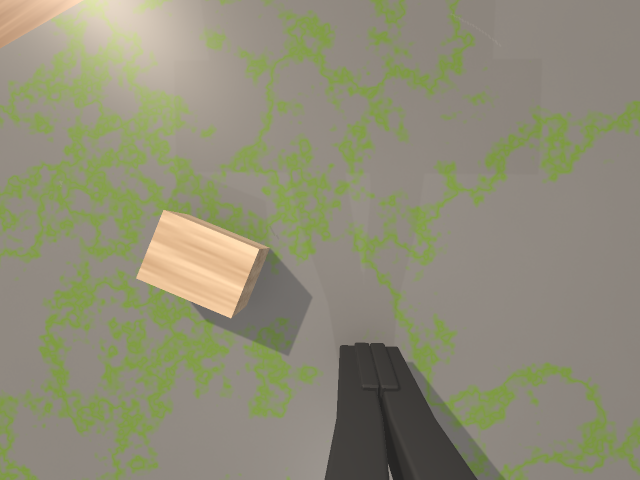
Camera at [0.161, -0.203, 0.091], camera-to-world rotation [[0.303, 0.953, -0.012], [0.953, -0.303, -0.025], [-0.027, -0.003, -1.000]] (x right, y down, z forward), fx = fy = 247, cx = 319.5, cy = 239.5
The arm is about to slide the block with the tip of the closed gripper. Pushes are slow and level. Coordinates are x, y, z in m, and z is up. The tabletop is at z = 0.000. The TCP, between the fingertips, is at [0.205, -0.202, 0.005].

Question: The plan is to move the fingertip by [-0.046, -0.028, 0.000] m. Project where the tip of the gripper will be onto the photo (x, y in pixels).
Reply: [251, 260]

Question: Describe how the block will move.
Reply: It slides, and turns counterclockwise by about 20° (seen from above).

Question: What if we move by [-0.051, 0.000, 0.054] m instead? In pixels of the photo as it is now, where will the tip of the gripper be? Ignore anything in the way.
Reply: [317, 190]
